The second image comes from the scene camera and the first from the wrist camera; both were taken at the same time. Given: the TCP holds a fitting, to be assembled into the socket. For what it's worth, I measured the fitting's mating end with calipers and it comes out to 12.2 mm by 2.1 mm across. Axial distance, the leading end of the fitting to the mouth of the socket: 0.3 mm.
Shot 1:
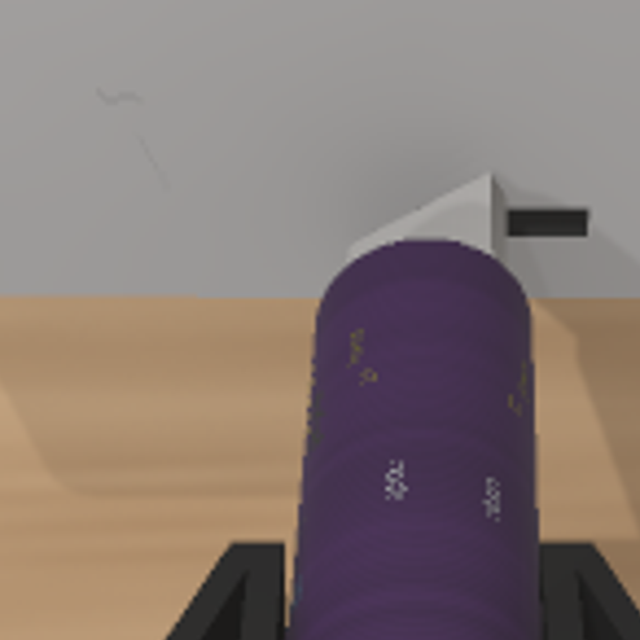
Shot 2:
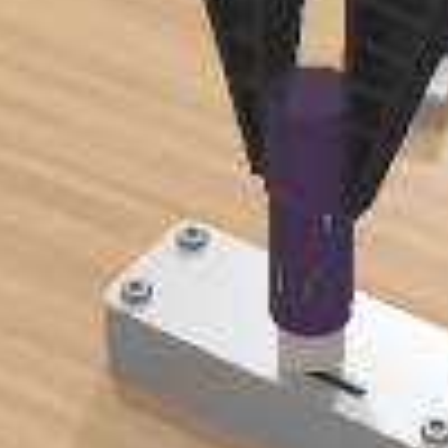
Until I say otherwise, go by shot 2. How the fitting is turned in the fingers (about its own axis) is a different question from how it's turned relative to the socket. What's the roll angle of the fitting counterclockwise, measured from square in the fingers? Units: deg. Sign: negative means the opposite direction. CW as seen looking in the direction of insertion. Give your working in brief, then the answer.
Across its leading end, its midline runs from (279, 366) to (342, 367)
Square in the fingers, that would run from (284, 355) to (337, 379)
So it's rolled about 32° counterclockwise
Answer: 32

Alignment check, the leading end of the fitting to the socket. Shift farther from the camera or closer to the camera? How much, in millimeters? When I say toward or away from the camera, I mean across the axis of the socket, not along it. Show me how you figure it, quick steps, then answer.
Shot 2: leading end at (310, 367), socket at (334, 381)
Shot 1: leading end at (426, 218), socket at (502, 222)
Let g be the gap along the axis, d the offset away from shot 2's camera, and s the offset to the right in shot 2
s ≈ -4.6 mm
In shot 2 it looks 2.5 mm out along the axis: 0.71 g + 0.7 d + 0.01 s = 2.5
In shot 1 it looks -0.5 mm out along the axis: 0.48 g - 0.78 d - 0.4 s = -0.5
Solving: g = 0.4 mm, d = 3.2 mm
Answer: 3.2 mm closer

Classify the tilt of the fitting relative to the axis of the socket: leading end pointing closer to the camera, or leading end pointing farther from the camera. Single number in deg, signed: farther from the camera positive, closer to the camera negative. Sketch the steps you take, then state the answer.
Leading end at (310, 367)
50 mm back along its center line: (311, 162)
If it were straight, that would be at (319, 158)
The difference has a component of 4.7 px closer to the camera
At about 3.66 px/mm, that's 4.7 / 3.66 = 1.3 mm
Its rear end leans asin(1.3 / 50) = 1° that way, so its leading end points farther from the camera
Answer: 1

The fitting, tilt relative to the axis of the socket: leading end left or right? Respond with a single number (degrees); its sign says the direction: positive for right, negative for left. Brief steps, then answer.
Leading end at (310, 367)
50 mm back along its center line: (311, 162)
If it were straight, that would be at (319, 158)
The difference has a component of 7.9 px left
At about 5.82 px/mm, that's 7.9 / 5.82 = 1.4 mm
Its rear end leans asin(1.4 / 50) = 2° that way, so its leading end points right
Answer: 2

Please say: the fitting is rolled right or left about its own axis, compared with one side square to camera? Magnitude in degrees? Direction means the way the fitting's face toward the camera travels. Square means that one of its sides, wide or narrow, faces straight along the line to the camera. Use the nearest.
1 degree left

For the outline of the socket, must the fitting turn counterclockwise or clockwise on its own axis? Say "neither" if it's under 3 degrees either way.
clockwise

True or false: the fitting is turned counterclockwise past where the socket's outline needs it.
True

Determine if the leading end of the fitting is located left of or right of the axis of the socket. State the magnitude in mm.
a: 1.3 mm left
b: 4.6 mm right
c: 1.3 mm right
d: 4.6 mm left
d
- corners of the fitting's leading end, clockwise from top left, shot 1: (352, 243), (488, 172), (502, 193), (367, 263)
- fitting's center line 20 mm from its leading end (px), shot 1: (422, 371)
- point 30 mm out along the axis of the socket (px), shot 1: (511, 448)
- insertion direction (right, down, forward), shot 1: [0.01, -0.56, 0.83]
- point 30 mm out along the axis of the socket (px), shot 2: (341, 260)
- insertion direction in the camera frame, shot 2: [-0.07, 0.77, 0.63]
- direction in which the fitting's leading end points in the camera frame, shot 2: [-0.04, 0.76, 0.65]
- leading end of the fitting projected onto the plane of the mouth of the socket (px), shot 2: (310, 368)
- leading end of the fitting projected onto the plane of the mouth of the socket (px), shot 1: (426, 216)

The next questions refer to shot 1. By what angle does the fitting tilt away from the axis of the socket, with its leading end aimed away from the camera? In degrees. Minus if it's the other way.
-2

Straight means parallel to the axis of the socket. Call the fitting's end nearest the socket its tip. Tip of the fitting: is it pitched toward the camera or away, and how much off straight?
Toward, 2°

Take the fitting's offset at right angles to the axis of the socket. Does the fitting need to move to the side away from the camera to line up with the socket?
Yes

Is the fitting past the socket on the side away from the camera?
No
